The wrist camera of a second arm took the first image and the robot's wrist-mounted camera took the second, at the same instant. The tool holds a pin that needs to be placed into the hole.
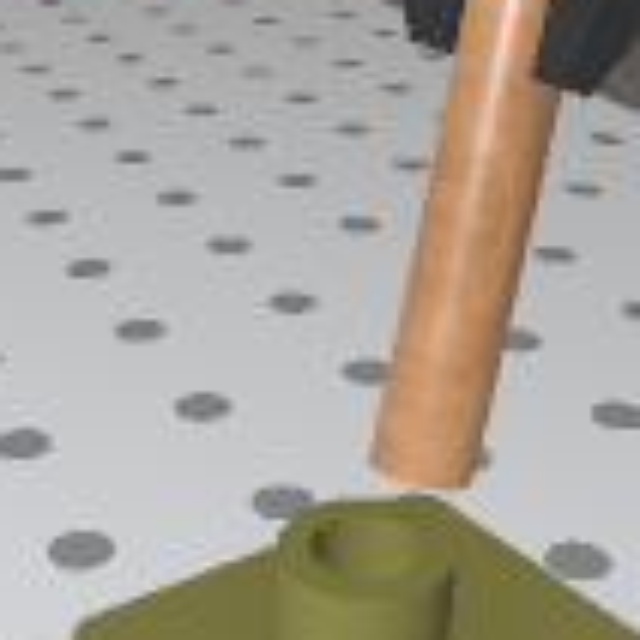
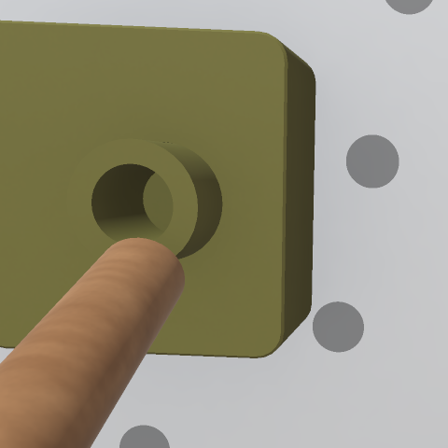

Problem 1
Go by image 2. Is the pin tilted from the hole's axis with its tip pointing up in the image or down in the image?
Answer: up
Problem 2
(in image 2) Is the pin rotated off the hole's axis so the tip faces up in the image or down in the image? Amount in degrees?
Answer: up, 17 degrees
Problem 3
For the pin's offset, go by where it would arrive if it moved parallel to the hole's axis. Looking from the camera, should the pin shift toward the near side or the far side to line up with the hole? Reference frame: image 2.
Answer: Far side
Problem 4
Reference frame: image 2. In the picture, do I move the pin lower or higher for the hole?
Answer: Move it higher in the picture.
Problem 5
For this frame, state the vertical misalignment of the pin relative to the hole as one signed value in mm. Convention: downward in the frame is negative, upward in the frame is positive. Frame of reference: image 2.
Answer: -11 mm
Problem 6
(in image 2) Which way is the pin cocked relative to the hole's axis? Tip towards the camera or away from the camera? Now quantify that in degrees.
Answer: away, 1 degree
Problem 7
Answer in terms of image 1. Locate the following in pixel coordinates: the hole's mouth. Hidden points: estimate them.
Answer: [367, 546]
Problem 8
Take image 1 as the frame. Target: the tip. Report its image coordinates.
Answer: [420, 470]
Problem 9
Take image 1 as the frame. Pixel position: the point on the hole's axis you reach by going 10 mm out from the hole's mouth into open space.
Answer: [371, 472]
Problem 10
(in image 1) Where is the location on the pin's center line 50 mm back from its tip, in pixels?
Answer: [513, 48]
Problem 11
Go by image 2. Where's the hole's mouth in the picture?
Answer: [132, 205]
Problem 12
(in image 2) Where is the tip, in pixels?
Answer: [142, 276]
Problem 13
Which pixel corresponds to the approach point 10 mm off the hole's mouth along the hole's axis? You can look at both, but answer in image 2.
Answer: [102, 208]
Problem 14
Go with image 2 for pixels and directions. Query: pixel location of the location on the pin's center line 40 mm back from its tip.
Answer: [20, 438]
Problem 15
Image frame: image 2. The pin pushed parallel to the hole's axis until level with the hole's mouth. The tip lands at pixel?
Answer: [154, 272]
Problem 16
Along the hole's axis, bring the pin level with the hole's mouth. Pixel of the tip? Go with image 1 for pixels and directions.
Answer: [418, 504]
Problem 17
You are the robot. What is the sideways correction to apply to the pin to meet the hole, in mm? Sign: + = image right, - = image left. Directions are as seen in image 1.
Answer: -6 mm
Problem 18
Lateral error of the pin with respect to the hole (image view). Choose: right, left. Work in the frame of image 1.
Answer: Right
